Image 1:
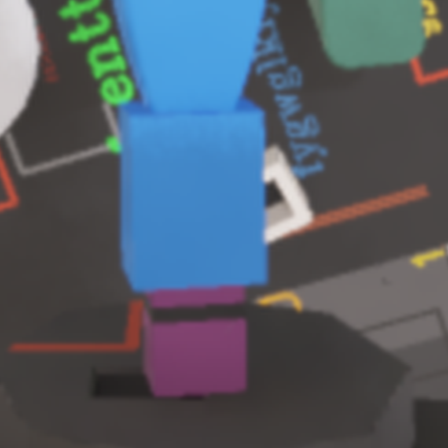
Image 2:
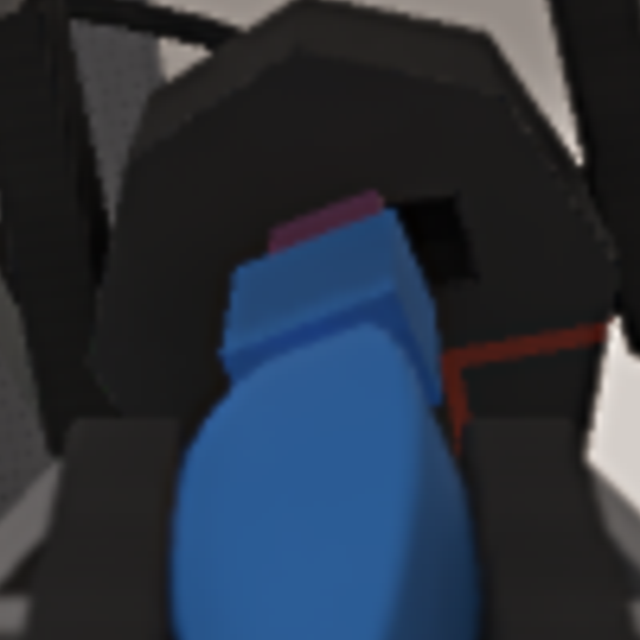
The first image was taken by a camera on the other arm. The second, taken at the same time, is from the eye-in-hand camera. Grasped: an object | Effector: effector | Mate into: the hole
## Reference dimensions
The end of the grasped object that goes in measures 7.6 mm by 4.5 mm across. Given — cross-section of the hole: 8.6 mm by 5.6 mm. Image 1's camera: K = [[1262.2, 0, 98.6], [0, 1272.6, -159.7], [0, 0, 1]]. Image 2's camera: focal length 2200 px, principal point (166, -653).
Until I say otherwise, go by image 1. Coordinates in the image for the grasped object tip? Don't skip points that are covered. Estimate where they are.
(194, 383)
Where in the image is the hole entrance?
(146, 382)
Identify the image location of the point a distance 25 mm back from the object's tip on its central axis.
(188, 74)
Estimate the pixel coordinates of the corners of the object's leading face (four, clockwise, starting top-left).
(145, 375), (233, 369), (246, 391), (153, 397)
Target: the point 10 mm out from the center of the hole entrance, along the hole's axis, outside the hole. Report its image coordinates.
(144, 261)
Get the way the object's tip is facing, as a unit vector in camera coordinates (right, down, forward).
[0.02, 1.00, -0.03]
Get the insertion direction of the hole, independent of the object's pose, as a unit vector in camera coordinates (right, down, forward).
[0.02, 1.00, -0.02]
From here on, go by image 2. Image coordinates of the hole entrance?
(401, 251)
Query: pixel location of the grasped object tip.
(337, 238)
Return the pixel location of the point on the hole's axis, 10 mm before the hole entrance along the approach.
(403, 308)
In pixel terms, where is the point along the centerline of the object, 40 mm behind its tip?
(324, 529)
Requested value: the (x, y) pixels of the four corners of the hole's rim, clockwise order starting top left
(329, 220), (455, 198), (473, 281), (347, 303)
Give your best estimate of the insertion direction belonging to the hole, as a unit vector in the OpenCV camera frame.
[0.09, 0.05, 0.99]
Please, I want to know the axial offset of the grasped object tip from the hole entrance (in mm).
0.7 mm
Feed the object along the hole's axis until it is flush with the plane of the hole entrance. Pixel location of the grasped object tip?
(337, 235)
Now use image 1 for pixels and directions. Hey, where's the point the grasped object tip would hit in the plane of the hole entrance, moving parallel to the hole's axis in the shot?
(195, 391)
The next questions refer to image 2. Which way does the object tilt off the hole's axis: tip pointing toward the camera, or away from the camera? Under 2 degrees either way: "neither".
neither
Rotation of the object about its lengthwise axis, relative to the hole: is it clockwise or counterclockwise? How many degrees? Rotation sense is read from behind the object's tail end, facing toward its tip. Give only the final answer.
counterclockwise, 11 degrees
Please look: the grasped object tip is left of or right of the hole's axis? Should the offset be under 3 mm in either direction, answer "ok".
left
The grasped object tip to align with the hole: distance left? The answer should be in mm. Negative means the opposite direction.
-4.3
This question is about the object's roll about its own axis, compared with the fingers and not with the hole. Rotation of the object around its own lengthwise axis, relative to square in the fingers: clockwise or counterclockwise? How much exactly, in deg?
counterclockwise, 21 degrees
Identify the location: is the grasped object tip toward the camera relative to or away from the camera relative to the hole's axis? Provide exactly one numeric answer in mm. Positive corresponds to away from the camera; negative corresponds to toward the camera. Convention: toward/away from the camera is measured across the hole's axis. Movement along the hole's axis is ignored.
-0.9
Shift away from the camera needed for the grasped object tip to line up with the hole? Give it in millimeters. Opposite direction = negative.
0.9
